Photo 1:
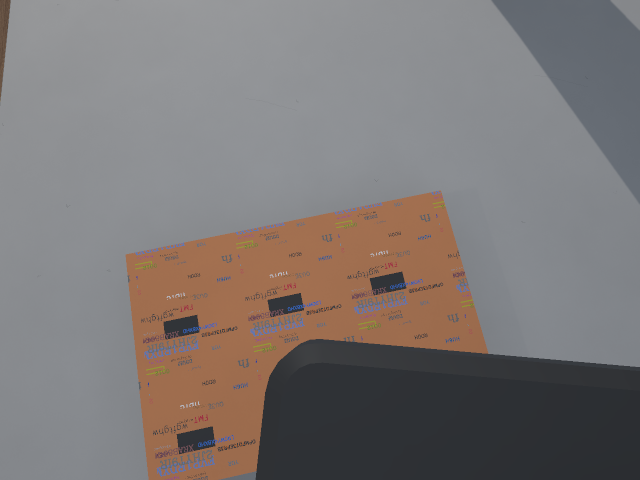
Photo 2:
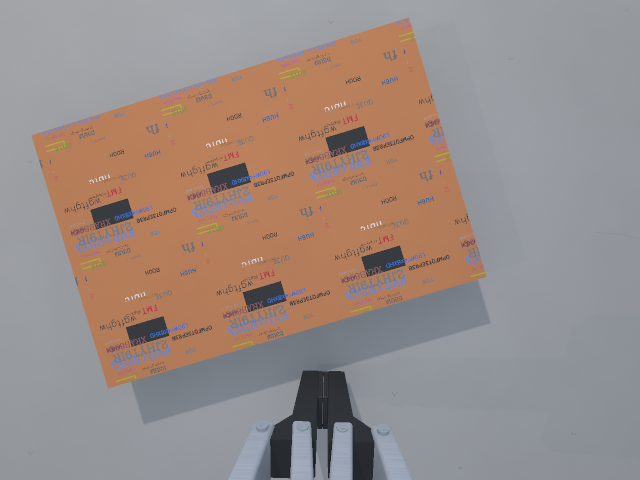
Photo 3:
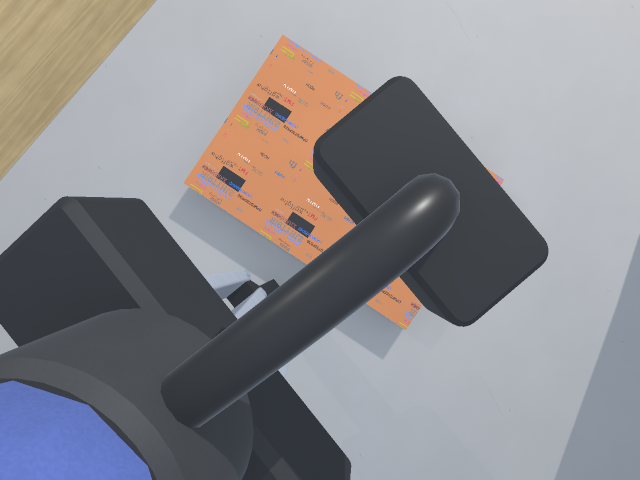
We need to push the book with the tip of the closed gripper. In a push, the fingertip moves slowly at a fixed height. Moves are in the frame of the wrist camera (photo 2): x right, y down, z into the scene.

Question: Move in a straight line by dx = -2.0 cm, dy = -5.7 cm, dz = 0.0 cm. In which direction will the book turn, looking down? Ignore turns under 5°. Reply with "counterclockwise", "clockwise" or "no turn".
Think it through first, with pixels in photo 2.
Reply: The push goes from (323, 385) to (282, 272).
In photo 2, it goes mostly up.
The center of mass is at (260, 207).
The push's line passes through the center of mass.
Pushing up, through the center of mass, slides it with almost no turn.
Answer: no turn

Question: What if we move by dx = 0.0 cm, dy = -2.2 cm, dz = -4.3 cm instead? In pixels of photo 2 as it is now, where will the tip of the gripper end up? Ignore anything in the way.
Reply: (324, 374)

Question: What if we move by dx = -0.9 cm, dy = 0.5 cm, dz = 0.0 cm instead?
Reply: (305, 394)

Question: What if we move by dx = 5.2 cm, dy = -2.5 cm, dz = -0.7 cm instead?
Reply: (431, 339)

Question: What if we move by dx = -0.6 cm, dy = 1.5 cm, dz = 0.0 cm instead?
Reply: (311, 415)

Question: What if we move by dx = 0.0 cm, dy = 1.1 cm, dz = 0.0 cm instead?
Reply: (323, 406)
